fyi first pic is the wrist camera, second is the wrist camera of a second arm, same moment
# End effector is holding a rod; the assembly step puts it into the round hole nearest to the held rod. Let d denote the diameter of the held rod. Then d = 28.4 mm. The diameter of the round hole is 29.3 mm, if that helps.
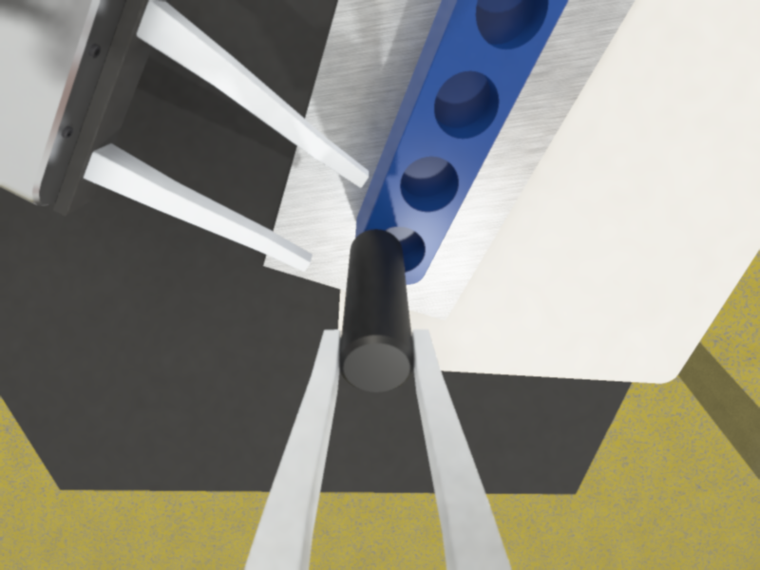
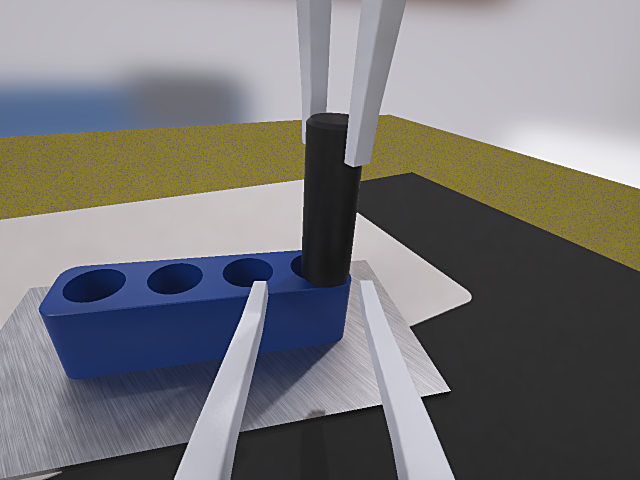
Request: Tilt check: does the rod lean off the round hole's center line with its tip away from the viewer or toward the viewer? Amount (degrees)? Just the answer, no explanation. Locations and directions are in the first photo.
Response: Away, 1 deg
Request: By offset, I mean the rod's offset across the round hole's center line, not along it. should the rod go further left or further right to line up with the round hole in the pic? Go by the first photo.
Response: further right
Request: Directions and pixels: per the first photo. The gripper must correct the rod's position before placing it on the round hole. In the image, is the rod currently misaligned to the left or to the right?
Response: To the left
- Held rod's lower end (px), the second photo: [325, 274]
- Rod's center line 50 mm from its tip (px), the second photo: [330, 196]
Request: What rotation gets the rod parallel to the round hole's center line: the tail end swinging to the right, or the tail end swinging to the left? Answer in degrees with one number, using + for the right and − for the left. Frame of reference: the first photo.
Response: 0
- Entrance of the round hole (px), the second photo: [314, 266]
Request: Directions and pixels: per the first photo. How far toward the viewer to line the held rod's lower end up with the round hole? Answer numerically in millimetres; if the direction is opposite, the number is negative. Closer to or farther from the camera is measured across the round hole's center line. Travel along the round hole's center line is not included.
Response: -1.4
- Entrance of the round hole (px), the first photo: [398, 250]
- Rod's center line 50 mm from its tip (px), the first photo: [376, 305]
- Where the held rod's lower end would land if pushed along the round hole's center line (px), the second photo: [324, 276]
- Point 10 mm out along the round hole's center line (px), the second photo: [315, 252]
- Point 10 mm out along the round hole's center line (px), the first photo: [399, 260]
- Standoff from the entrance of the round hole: 1.6 mm
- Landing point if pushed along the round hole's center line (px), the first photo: [376, 249]
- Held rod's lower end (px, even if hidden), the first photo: [376, 251]
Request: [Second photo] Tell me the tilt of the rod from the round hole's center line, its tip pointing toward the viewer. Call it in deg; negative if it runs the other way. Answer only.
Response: -1
